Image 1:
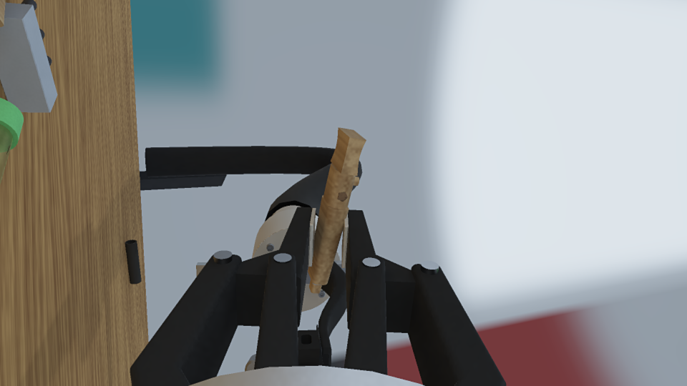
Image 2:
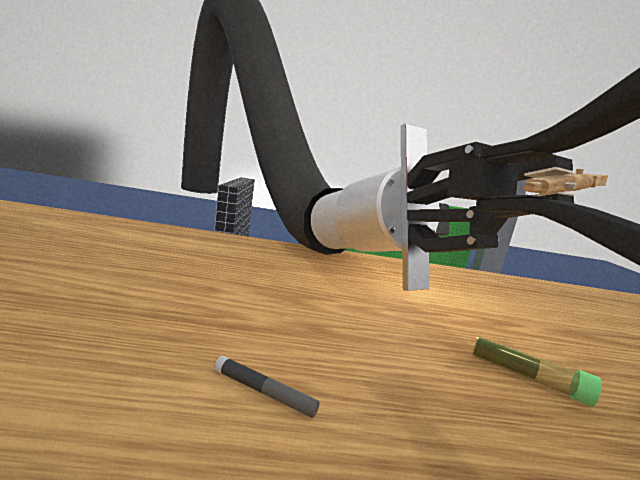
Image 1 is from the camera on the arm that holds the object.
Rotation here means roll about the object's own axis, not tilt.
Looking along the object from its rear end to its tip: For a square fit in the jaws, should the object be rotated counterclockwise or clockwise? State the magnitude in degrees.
17 deg clockwise

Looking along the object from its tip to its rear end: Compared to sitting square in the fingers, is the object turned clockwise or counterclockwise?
Clockwise

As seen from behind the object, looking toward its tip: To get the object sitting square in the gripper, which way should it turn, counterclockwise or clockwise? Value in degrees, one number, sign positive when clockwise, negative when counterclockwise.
17
